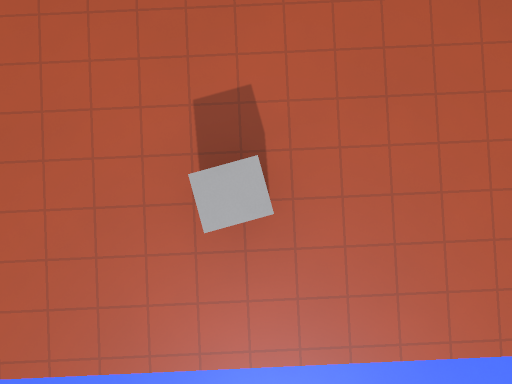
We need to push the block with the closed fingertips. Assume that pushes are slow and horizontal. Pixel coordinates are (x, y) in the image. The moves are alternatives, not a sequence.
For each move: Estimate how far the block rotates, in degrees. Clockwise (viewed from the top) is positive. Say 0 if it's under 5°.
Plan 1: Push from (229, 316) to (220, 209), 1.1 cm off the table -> 68
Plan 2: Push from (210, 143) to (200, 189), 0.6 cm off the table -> -29
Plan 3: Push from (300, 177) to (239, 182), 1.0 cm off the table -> -40
